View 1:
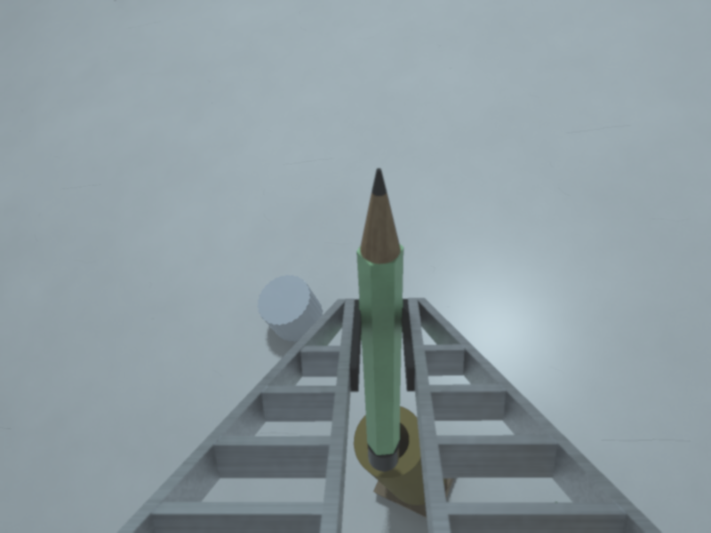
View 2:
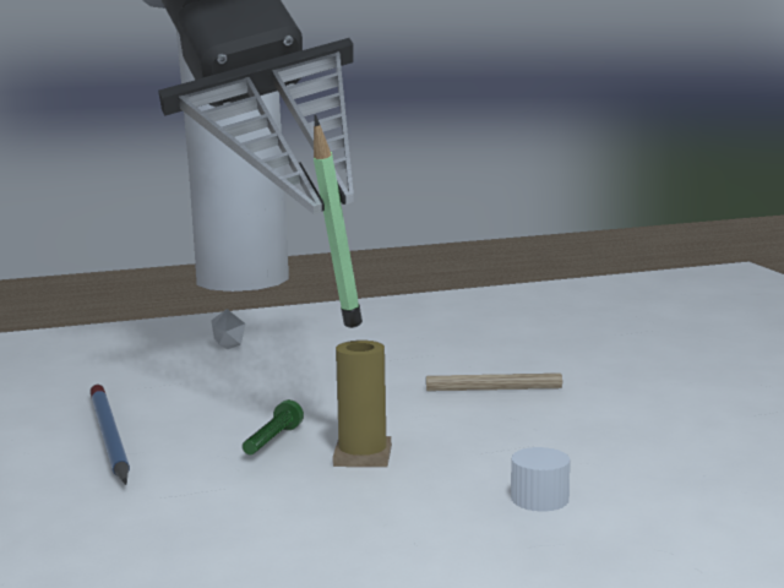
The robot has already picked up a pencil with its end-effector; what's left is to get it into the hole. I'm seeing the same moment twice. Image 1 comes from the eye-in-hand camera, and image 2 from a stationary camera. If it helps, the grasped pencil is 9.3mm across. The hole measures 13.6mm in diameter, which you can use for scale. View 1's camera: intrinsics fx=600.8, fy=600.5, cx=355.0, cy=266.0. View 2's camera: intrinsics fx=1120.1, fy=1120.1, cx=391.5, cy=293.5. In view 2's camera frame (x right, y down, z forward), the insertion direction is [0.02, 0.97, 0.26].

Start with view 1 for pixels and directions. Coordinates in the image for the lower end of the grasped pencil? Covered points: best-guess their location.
[383, 458]
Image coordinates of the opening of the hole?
[388, 440]
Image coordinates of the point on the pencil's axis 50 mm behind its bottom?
[382, 363]
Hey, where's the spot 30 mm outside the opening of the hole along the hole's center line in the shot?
[365, 412]
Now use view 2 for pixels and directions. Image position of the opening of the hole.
[360, 347]
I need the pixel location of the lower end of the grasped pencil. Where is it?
[353, 323]
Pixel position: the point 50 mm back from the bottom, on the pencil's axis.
[336, 232]
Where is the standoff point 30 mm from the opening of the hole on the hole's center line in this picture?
[358, 286]
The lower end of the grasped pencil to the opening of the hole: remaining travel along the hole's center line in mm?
9.5 mm
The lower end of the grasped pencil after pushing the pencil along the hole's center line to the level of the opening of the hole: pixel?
[353, 342]
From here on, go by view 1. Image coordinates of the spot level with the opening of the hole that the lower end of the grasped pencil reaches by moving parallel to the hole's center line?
[390, 465]
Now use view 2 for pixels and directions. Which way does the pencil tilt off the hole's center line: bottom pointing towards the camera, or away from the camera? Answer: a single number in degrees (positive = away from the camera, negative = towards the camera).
16
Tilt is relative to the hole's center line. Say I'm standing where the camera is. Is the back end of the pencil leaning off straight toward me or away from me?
Toward
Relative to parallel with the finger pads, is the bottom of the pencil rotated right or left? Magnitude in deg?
0 degrees
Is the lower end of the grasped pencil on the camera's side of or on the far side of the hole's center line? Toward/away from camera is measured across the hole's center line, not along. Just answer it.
far side
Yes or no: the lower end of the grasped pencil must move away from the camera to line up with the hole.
no
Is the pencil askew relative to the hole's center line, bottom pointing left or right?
right
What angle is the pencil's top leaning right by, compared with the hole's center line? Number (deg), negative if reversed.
-7
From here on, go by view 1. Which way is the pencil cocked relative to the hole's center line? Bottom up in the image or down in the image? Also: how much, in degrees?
down, 13 degrees
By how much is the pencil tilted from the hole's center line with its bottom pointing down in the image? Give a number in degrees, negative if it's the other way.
13
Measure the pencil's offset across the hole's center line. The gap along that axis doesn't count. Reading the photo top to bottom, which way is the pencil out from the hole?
Toward the bottom
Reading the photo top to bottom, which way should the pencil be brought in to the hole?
Toward the top
